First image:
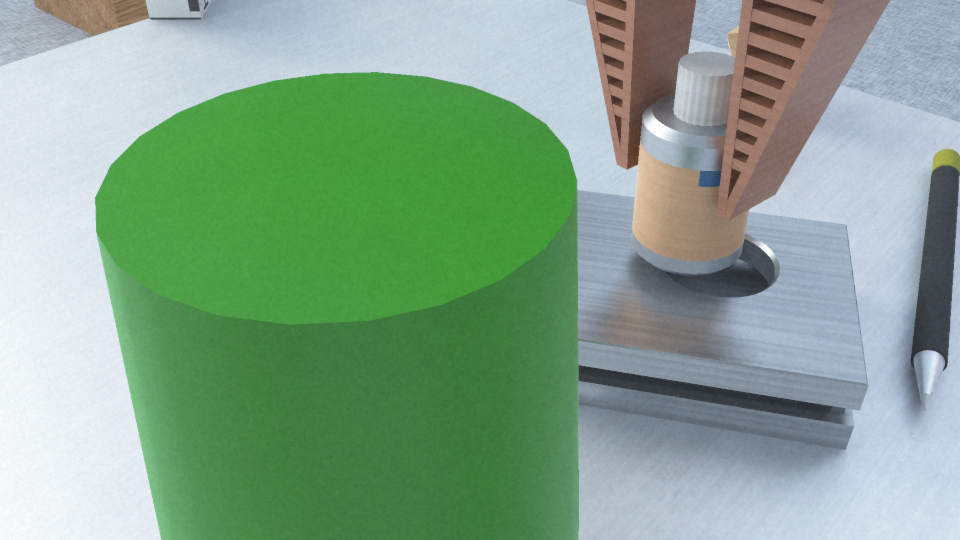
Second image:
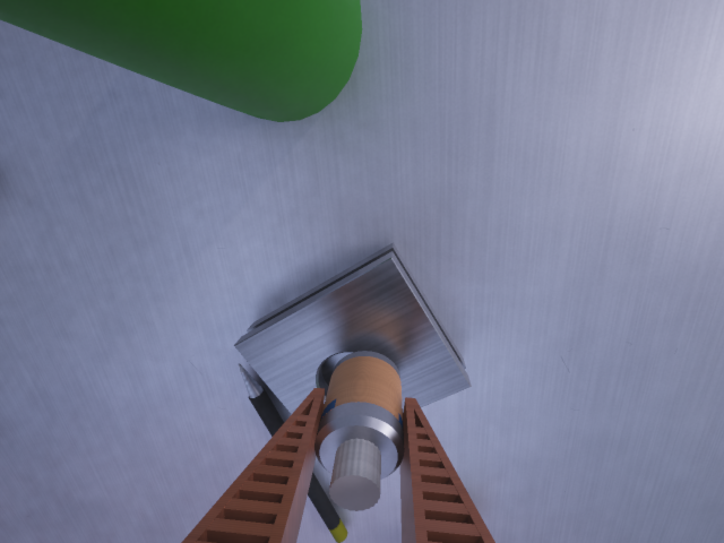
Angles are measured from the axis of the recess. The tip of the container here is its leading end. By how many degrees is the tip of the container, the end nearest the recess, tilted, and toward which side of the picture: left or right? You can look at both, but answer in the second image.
2° to the left
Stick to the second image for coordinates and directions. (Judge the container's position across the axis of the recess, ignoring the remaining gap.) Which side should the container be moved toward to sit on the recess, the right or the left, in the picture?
left
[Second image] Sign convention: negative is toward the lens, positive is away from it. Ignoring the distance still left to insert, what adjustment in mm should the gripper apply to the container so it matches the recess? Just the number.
6.4
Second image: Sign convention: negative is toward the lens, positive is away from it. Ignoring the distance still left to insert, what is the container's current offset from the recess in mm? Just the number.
-6.4
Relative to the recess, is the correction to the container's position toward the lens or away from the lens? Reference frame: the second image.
Away from the lens
